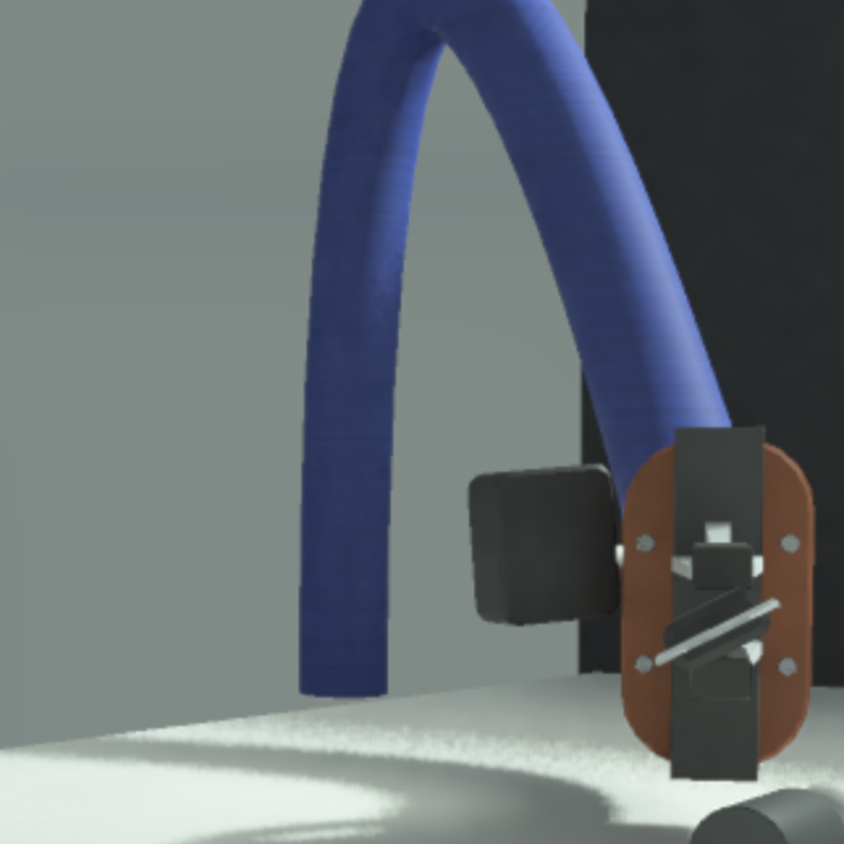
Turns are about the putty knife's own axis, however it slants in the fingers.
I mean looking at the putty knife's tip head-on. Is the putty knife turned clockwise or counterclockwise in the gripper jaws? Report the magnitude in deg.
28° counterclockwise
